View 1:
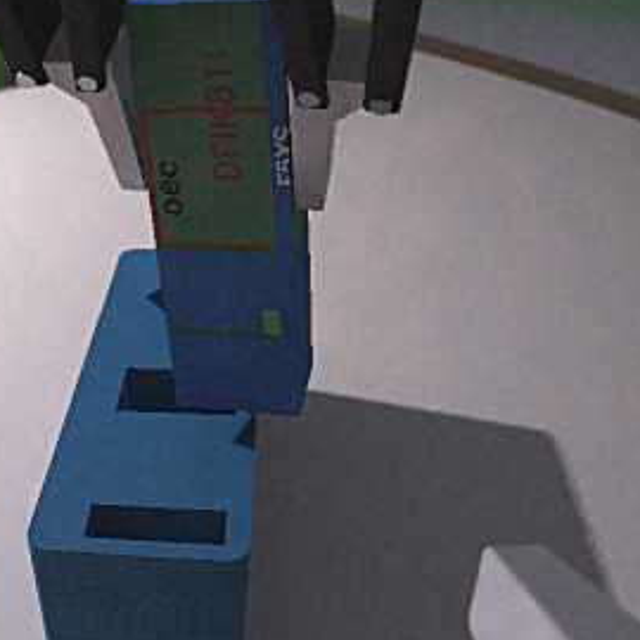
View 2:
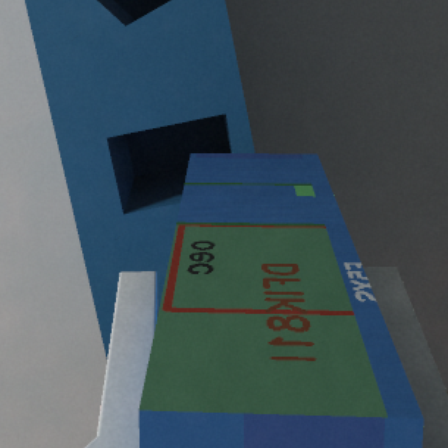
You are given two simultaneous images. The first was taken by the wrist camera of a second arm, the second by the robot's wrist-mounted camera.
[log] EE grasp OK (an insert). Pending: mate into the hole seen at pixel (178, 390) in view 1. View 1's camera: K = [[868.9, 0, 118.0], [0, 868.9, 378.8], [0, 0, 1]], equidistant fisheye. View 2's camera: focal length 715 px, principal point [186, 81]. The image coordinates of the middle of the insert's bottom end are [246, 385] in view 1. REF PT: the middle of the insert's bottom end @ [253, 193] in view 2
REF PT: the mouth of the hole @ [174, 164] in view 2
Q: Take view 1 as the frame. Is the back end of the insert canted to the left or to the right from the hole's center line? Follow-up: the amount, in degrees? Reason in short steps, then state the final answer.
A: Tip at [246, 385]
50 mm back along its center line: [234, 236]
If it were straight, that would be at [249, 230]
The difference has a component of 14.9 px to the left
At about 3.76 px/mm, that's 14.9 / 3.76 = 4.0 mm
Its back end leans asin(4.0 / 50) = 5° that way, so its tip points to the right
Final answer: 5° left

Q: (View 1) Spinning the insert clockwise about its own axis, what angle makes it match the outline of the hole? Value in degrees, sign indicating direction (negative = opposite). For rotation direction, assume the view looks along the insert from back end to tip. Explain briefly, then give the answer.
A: Across its tip, its midline runs from [188, 380] to [306, 391]
Matched to the hole, that would run from [186, 387] to [307, 384]
So it's rolled about 11° clockwise
Final answer: -11

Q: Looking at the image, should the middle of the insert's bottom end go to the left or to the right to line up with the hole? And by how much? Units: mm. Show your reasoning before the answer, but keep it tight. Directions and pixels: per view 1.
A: Tip at [246, 385], hole at [178, 390]
Gap along the axis ≈ 10.0 mm
Pushed straight in, it lands at [245, 412]
Its miss has a component of 67.0 px to the right
Scale that way ≈ 3.24 px/mm
Offset = 67.0 / 3.24 = 20.7 mm
Final answer: 20.7 mm left

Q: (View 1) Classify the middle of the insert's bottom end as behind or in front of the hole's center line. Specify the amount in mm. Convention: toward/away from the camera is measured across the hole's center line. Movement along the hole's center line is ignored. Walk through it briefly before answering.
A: View 1: tip at [246, 385], hole at [178, 390]
View 2: tip at [253, 193], hole at [174, 164]
Let g be the gap along the axis, d the offset away from view 1's camera, and s the offset to the right in view 1
s ≈ 20.7 mm
In view 1 it looks 0.9 mm out along the axis: 0.82 g + 0.57 d - 0.03 s = 0.9
In view 2 it looks 6.3 mm out along the axis: 0.23 g - 0.92 d - 0.33 s = 6.3
Solving: g = 10.0 mm, d = -11.8 mm
Final answer: 11.8 mm in front

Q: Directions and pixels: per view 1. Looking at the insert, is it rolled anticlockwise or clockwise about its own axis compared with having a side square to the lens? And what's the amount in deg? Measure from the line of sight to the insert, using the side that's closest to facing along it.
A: 15° clockwise
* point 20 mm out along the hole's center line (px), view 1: [177, 336]
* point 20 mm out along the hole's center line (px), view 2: [172, 181]
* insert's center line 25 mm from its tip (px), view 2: [256, 226]
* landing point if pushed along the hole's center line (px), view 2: [250, 184]
